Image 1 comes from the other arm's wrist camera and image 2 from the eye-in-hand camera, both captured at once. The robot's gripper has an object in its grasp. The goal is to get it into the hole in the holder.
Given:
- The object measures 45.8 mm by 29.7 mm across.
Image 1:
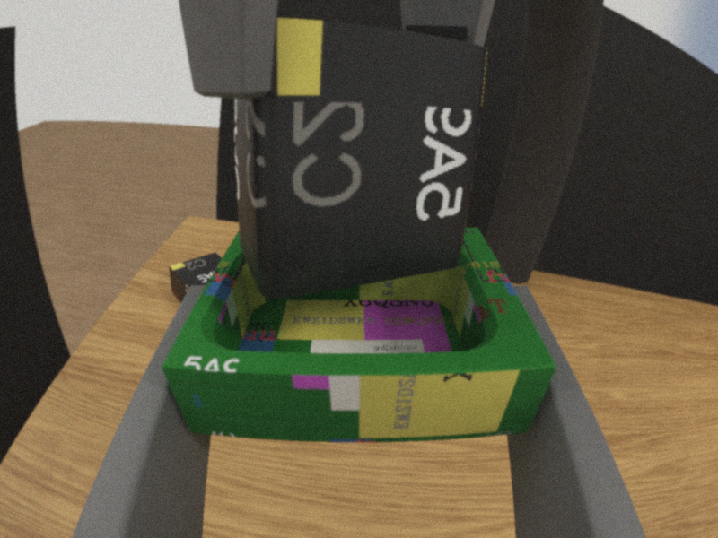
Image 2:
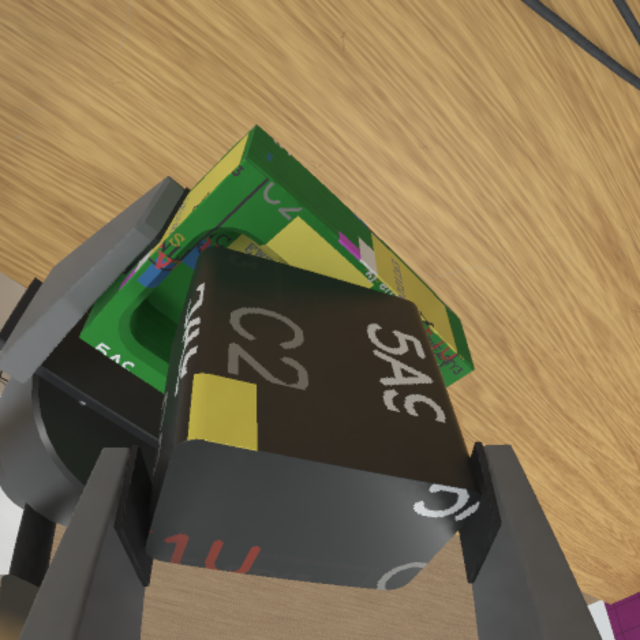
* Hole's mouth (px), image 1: (349, 286)
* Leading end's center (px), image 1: (347, 253)
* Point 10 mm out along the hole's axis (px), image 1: (348, 244)
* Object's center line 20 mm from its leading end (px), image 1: (351, 168)
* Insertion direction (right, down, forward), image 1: [0.00, 0.86, 0.51]
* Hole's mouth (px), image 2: (261, 354)
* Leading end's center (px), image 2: (292, 332)
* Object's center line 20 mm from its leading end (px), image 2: (298, 399)
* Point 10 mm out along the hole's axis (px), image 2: (258, 385)
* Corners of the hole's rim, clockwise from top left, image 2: (223, 222), (406, 376), (290, 452), (114, 334)
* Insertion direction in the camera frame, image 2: [0.00, -0.71, 0.71]
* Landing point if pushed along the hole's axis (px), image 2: (293, 325)
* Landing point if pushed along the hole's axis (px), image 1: (347, 262)
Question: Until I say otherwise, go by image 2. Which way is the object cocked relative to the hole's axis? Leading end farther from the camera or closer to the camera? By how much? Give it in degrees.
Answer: 1.1° farther
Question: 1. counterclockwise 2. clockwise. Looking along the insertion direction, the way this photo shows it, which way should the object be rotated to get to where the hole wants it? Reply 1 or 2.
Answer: 2
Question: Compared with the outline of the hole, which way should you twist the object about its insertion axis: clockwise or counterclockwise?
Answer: Twist it clockwise.
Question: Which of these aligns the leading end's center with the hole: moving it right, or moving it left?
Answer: Left
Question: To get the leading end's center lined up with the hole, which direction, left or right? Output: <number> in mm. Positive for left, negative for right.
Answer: 6.2
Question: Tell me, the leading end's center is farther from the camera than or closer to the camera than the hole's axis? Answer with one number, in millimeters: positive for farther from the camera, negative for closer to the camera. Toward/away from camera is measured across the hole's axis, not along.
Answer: -8.5
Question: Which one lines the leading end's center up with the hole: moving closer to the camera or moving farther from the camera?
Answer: Farther
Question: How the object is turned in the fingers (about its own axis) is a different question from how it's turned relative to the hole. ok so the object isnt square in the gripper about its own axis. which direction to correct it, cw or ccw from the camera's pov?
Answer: ccw
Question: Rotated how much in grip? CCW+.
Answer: -20.9°
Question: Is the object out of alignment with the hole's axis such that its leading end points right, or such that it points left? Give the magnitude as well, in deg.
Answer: 4.7° left
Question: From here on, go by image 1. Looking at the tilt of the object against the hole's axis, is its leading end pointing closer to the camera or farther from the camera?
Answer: Closer
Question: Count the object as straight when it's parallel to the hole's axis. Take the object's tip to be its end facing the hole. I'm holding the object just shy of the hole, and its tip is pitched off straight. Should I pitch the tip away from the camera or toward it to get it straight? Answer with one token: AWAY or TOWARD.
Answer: AWAY
